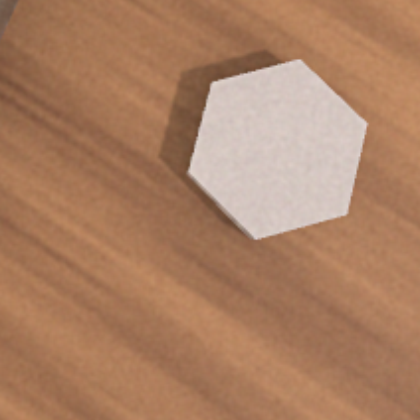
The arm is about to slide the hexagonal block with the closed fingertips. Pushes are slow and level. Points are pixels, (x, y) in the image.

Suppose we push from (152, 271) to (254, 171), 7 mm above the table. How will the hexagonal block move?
It slides along with almost no turn.
